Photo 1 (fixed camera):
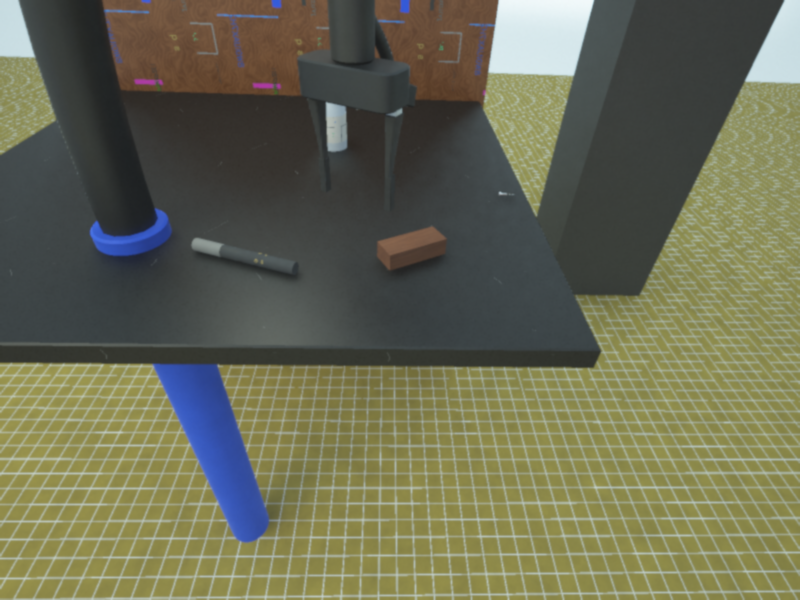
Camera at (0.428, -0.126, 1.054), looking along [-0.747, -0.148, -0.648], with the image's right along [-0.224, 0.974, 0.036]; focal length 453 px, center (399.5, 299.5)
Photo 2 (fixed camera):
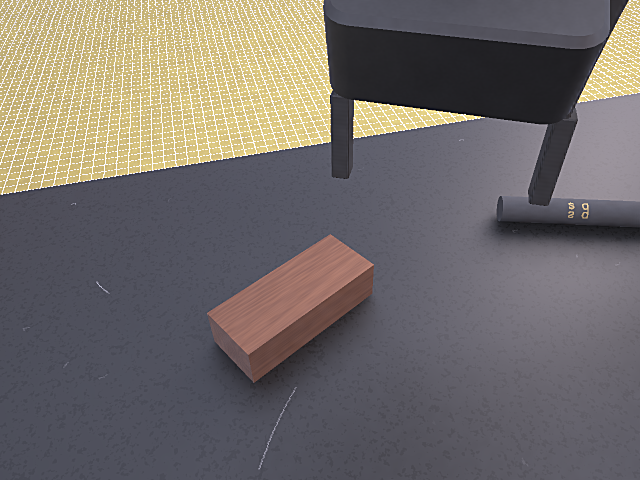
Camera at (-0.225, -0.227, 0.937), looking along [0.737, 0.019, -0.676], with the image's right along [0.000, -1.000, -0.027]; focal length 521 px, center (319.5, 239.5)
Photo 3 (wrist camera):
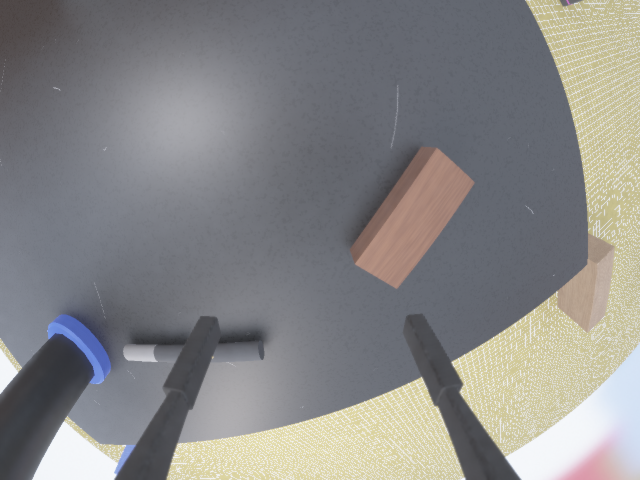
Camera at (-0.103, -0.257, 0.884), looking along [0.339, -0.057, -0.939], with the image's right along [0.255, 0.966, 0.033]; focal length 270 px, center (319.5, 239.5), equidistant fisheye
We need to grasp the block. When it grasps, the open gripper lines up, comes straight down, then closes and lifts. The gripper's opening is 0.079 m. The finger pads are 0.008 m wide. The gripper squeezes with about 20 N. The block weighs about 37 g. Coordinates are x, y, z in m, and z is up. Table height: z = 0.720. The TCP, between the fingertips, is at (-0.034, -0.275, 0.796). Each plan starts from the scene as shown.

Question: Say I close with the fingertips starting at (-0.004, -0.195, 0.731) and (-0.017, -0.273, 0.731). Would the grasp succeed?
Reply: No

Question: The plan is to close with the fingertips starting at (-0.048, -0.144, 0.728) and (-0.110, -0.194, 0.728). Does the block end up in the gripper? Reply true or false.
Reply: false

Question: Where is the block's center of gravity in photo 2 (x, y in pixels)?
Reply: (295, 302)

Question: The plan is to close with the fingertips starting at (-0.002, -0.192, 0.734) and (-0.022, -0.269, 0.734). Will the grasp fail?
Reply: Yes

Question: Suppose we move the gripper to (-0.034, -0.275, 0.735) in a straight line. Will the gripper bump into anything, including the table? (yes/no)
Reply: yes

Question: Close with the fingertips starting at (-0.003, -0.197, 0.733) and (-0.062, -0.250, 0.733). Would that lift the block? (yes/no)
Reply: yes

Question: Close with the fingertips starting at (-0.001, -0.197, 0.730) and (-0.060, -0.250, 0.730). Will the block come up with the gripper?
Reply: Yes

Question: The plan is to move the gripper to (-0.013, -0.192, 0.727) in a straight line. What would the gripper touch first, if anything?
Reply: The block

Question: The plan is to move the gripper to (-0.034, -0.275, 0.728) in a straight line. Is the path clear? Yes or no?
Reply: No
